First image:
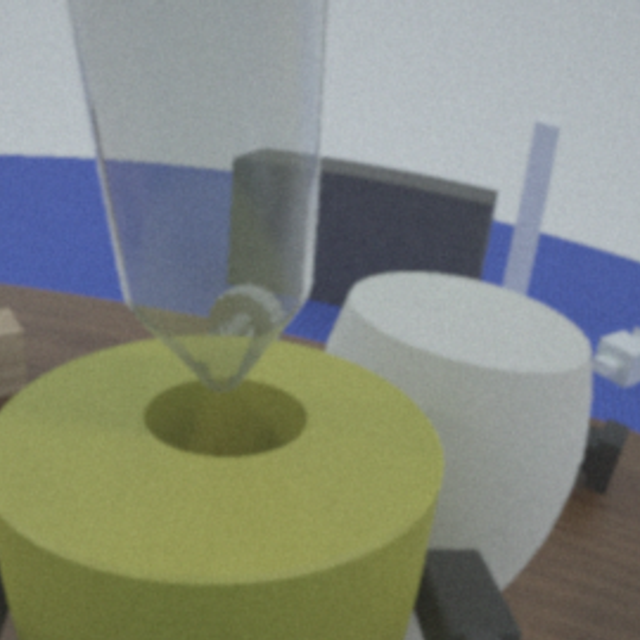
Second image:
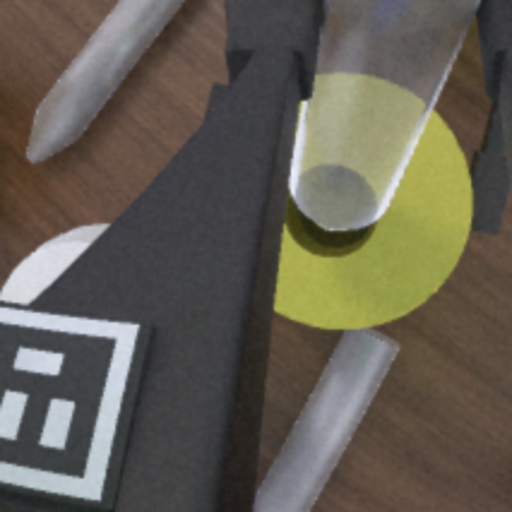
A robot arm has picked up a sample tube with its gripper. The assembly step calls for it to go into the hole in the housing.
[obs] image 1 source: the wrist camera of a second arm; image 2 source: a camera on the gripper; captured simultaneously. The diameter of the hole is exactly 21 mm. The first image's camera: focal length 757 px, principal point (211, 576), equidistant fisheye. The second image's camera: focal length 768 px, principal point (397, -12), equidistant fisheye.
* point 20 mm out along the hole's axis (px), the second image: (327, 211)
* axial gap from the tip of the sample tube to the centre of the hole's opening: 4 mm
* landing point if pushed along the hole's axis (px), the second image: (330, 219)
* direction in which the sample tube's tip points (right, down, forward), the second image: [-0.20, 0.65, 0.74]
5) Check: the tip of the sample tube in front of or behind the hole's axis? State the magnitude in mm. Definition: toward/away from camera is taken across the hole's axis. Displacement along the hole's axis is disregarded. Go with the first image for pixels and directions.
behind, 2 mm
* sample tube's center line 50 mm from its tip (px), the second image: (369, 95)
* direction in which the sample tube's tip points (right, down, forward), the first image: [0.05, 0.39, 0.92]
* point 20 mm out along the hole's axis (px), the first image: (227, 265)
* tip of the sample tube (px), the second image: (329, 219)
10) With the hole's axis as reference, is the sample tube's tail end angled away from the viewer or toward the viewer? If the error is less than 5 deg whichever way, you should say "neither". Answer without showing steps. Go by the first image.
toward
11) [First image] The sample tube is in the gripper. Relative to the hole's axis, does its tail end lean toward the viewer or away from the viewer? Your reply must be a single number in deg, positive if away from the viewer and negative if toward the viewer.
-26
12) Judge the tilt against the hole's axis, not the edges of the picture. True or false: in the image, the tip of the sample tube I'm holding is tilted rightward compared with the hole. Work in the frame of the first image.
True
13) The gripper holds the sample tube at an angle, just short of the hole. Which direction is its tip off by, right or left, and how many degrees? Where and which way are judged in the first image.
Right, 2 degrees
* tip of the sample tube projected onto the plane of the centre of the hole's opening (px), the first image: (222, 407)
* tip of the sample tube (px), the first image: (222, 376)
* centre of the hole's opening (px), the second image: (330, 210)
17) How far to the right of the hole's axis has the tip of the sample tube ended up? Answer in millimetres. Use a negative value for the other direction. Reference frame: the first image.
0
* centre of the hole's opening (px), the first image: (225, 413)
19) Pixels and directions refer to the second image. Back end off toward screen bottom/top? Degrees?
Toward screen top, 24°
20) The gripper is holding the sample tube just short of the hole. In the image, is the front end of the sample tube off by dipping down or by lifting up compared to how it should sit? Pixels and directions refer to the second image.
down
